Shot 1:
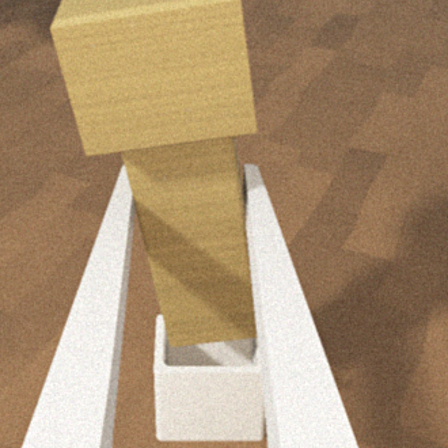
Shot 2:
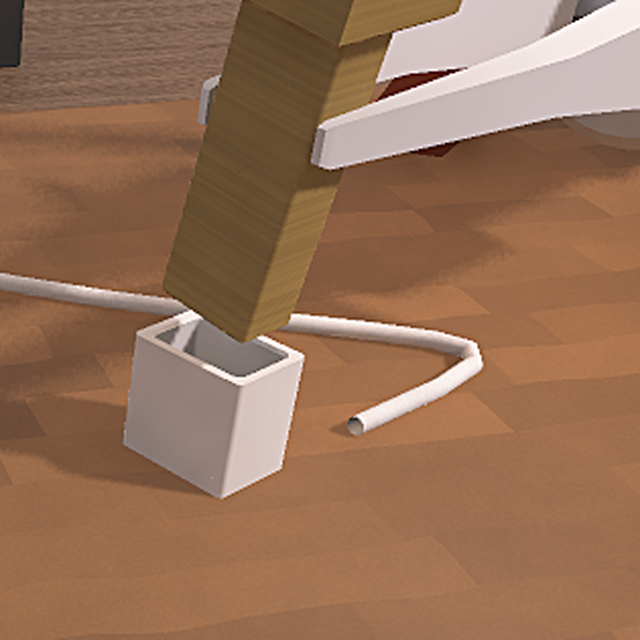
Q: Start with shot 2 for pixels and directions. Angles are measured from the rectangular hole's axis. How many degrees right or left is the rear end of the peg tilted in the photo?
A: 7° right.
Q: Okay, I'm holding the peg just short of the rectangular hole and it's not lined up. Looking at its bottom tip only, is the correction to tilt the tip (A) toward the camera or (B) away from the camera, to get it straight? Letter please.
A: A
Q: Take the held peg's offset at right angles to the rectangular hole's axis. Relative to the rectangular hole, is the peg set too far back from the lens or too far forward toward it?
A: Too far back from the lens, 1.1 mm.
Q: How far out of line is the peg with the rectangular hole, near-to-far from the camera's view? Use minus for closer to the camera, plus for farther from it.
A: +1.1 mm
